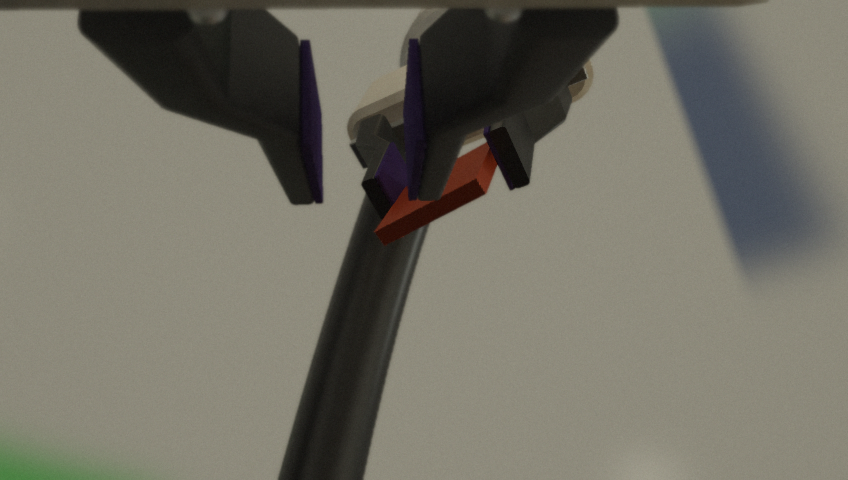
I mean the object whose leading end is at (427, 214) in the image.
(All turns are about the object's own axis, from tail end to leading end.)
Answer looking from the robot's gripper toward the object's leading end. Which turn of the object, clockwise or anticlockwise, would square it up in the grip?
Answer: Anticlockwise
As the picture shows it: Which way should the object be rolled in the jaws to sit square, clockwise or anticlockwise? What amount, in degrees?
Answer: 8.2° clockwise
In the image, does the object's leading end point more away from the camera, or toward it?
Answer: Toward
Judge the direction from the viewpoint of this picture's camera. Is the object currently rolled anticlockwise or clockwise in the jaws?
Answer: Anticlockwise
